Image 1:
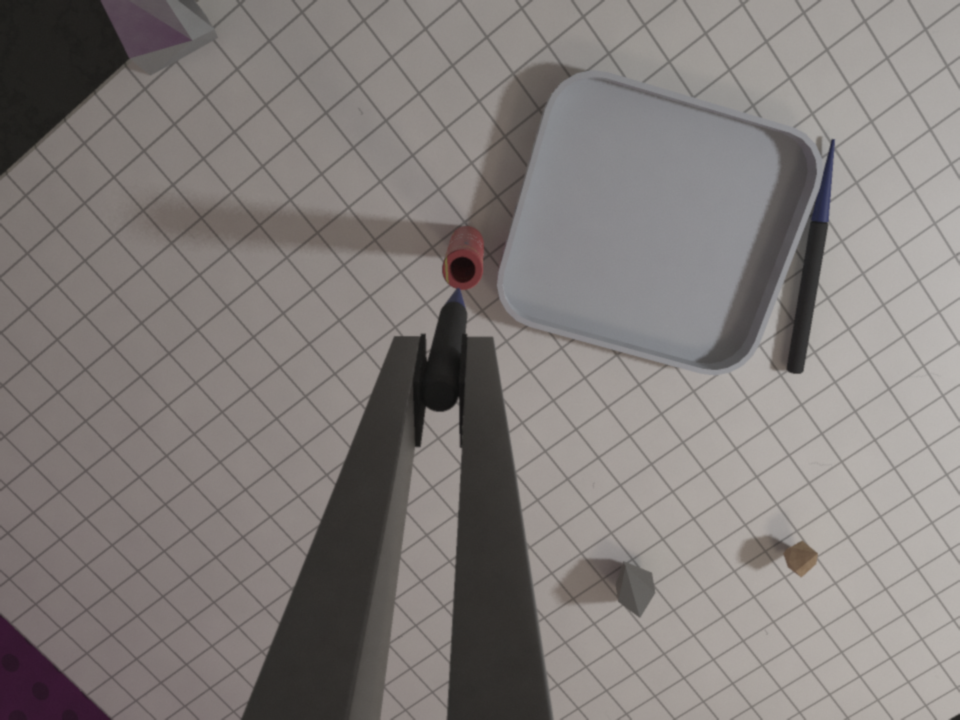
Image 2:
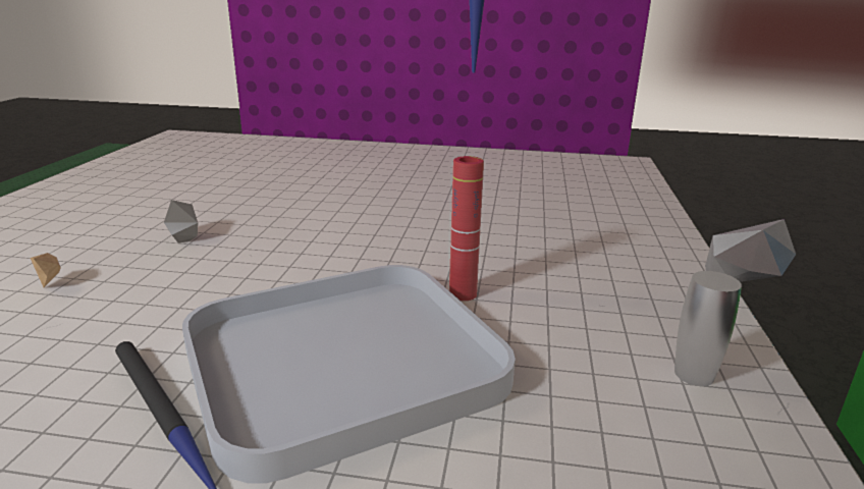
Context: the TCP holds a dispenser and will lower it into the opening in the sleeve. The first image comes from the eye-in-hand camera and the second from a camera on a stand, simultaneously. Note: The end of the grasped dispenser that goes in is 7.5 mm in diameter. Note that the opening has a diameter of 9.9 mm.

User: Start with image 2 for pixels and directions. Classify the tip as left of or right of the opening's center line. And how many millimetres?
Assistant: 0 mm
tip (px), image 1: (458,290)
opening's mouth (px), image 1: (462,269)
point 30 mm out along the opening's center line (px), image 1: (459,284)
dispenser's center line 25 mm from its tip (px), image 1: (455,306)
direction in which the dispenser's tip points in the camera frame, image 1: [0.01, -0.27, 0.96]
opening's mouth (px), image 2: (468,159)
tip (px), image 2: (473,72)
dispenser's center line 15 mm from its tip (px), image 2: (475,38)
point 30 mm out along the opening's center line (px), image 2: (471,98)
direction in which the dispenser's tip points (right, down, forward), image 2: [-0.02, 0.92, 0.40]
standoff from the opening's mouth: 42 mm
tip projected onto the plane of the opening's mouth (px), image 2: (469,160)
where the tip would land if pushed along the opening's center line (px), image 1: (461,268)
